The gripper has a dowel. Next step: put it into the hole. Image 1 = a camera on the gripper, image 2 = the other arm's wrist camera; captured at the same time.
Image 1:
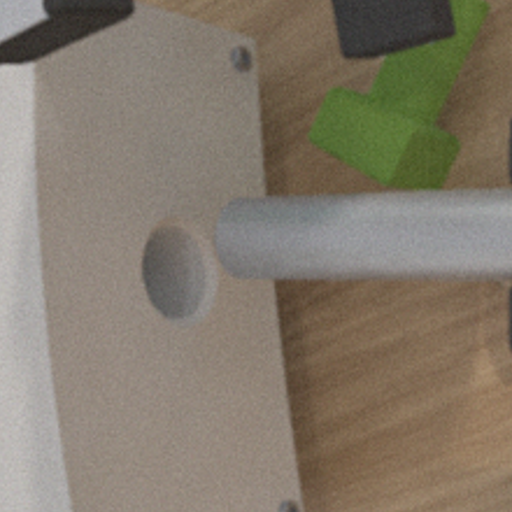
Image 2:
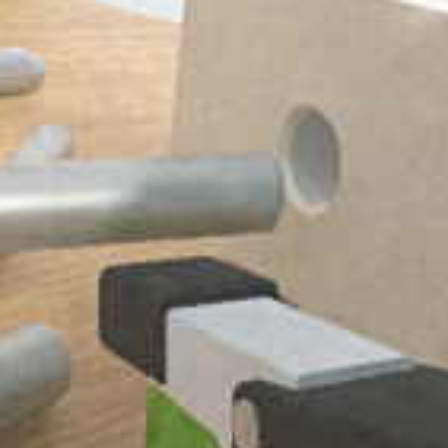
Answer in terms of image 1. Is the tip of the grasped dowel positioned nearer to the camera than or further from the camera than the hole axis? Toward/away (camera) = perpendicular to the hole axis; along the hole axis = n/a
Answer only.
Further
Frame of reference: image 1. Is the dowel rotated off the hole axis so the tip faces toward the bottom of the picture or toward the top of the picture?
Up
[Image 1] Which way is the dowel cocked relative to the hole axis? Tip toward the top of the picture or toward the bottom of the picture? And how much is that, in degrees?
Up, 7°
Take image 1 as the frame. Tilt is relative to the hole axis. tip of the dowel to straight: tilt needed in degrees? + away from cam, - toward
+2°
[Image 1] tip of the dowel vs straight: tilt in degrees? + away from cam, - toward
-2°
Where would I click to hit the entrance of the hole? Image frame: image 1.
[180, 271]
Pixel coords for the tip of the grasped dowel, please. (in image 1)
[235, 238]
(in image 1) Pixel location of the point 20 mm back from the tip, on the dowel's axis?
[338, 237]
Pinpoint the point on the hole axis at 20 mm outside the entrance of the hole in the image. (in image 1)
[272, 256]
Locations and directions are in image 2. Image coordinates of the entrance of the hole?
[307, 159]
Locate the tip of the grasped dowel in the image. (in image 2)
[269, 191]
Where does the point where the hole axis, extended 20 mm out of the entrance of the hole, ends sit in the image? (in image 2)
[204, 164]
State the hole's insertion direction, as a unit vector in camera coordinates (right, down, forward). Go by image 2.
[0.91, 0.01, 0.42]
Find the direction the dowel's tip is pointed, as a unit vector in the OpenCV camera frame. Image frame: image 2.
[0.95, -0.02, 0.30]
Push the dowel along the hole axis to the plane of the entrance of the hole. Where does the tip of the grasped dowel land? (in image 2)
[319, 188]
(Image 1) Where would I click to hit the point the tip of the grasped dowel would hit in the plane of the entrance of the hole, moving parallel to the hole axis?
[193, 246]
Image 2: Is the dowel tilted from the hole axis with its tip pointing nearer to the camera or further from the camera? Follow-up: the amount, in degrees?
Nearer, 8°
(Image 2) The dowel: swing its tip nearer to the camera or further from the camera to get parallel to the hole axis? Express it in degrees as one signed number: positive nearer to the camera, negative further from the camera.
-8
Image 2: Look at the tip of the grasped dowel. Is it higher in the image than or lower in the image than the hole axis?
Lower
